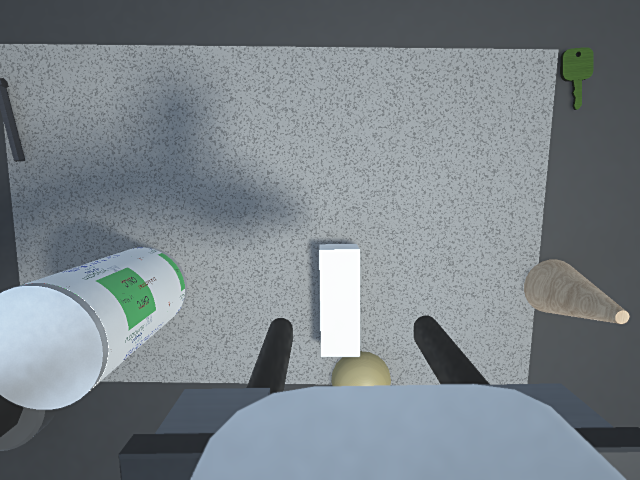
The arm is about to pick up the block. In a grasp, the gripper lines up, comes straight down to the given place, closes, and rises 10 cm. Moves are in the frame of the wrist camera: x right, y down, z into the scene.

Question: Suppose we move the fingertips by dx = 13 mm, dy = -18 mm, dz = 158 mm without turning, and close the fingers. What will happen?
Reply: A finger hits the block on the way in.

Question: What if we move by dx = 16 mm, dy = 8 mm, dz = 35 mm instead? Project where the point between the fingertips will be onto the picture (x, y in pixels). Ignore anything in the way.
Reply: [382, 329]

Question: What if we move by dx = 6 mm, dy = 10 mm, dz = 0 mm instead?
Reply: [369, 360]

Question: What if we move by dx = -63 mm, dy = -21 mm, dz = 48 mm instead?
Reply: [212, 263]

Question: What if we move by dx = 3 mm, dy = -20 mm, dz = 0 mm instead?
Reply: [361, 275]
